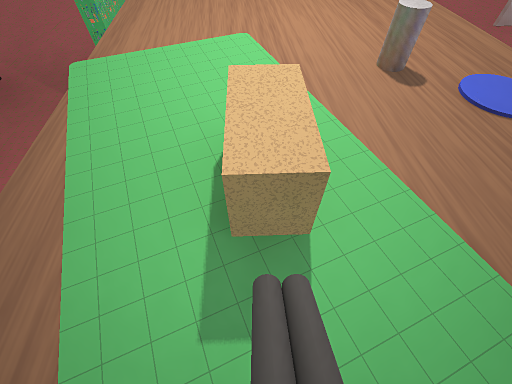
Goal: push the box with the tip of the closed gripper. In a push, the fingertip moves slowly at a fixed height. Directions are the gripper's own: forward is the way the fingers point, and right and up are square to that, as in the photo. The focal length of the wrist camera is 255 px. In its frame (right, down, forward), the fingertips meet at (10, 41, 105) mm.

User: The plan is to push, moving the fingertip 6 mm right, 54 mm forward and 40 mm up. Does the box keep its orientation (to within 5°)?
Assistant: Yes.

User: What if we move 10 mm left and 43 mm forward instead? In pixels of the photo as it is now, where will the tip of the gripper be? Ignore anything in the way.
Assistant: (256, 242)

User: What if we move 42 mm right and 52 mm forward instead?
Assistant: (341, 236)

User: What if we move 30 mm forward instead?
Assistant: (275, 254)

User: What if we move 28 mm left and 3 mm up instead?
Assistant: (211, 284)

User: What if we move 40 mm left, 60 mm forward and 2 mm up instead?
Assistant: (208, 228)

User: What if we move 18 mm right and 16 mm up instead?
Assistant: (327, 254)

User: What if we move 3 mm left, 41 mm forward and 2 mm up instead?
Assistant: (269, 241)
